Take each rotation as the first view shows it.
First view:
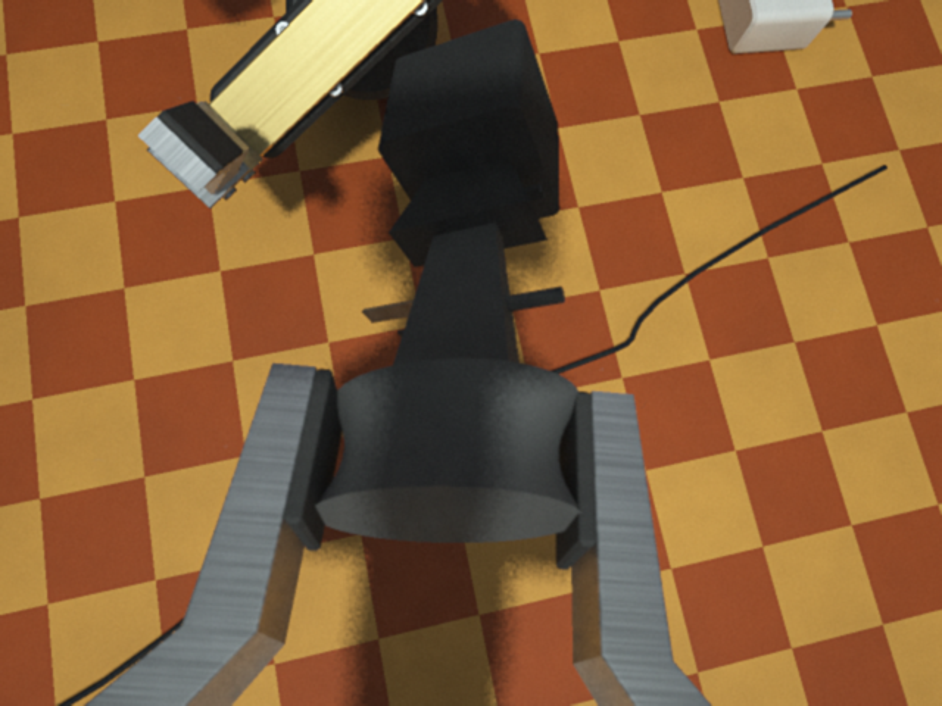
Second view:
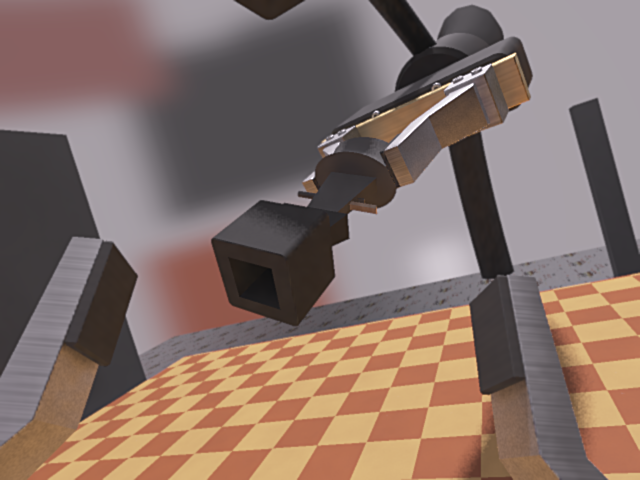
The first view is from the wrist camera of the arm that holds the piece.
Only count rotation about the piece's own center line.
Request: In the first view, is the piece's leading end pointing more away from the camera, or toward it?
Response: away
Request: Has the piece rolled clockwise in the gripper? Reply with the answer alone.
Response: no
